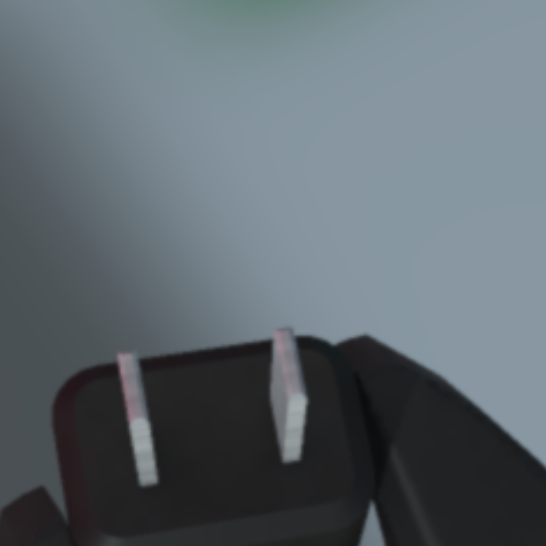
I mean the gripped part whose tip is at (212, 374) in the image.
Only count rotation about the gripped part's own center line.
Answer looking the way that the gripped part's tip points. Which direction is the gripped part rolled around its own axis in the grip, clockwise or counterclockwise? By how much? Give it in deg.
counterclockwise, 18°
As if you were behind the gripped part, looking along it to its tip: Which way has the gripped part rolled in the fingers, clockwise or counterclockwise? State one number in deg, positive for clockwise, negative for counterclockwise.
-18
